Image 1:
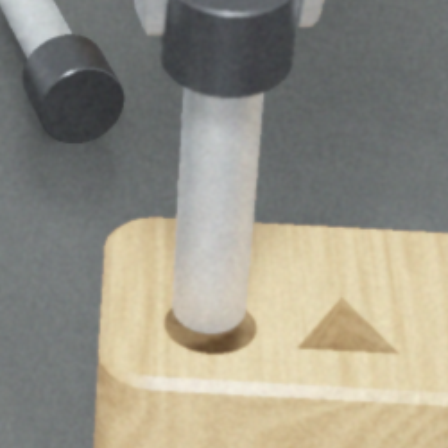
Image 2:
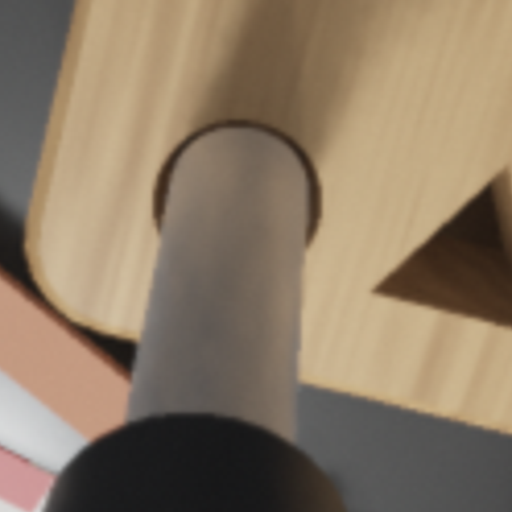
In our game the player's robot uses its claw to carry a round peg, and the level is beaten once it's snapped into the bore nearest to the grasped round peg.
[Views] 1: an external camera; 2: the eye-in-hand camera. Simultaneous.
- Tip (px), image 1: (209, 305)
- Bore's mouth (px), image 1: (210, 325)
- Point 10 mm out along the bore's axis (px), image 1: (213, 285)
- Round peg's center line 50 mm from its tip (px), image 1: (221, 120)
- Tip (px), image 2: (239, 192)
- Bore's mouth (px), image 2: (237, 204)
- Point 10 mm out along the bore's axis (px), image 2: (238, 231)
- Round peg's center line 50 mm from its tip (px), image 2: (209, 436)
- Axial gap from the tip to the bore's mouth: 0.3 cm
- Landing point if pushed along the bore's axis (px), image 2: (238, 184)
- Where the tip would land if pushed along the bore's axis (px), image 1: (208, 318)
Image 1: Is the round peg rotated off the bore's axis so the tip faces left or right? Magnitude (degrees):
Right, 1°
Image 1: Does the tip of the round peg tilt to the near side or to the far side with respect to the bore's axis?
Far side
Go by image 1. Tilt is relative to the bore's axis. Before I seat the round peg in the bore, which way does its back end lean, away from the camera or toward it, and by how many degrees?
Toward the camera, by 10 degrees.
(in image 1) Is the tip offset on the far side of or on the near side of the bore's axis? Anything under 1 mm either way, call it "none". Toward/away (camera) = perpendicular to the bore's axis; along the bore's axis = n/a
Far side
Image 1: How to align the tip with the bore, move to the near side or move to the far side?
Near side
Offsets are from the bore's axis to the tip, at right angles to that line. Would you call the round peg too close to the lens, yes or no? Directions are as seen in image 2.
Yes
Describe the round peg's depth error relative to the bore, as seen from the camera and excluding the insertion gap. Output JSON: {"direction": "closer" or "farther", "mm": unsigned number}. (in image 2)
{"direction": "closer", "mm": 2}
